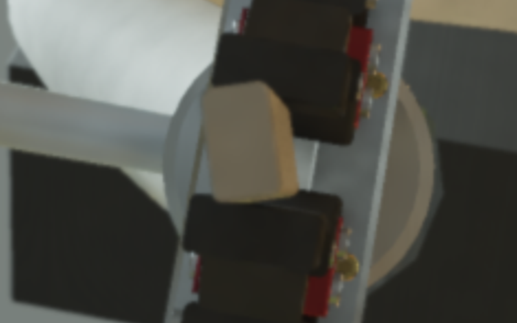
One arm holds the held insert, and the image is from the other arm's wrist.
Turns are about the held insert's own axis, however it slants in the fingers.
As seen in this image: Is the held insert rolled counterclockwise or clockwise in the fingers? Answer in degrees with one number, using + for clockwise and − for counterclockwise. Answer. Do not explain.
-18
